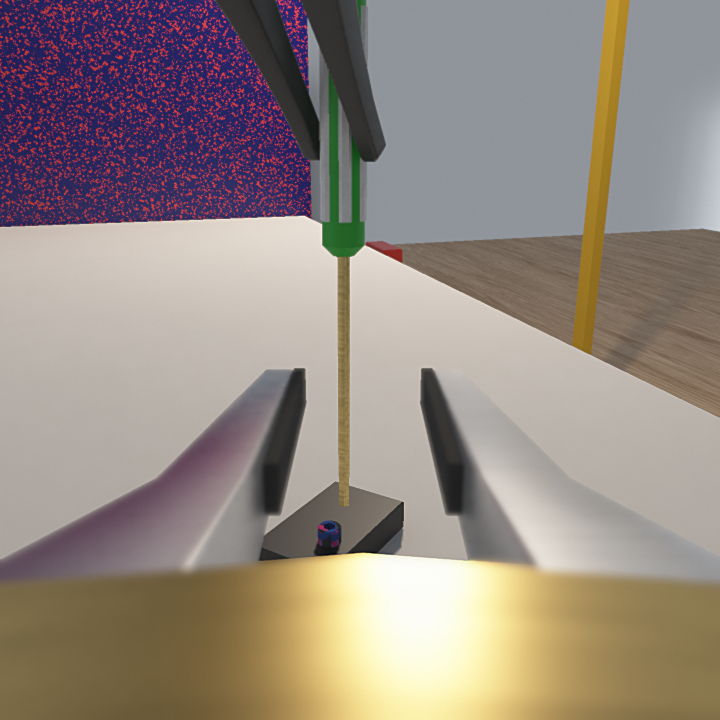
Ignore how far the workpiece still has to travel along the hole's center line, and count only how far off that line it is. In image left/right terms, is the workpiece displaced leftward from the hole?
No
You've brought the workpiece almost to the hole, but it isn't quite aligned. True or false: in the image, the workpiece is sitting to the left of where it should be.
False
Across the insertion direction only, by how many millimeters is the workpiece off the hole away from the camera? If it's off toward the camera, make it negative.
+3.8 mm
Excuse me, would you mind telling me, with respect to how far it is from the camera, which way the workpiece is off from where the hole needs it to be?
Too far from the camera
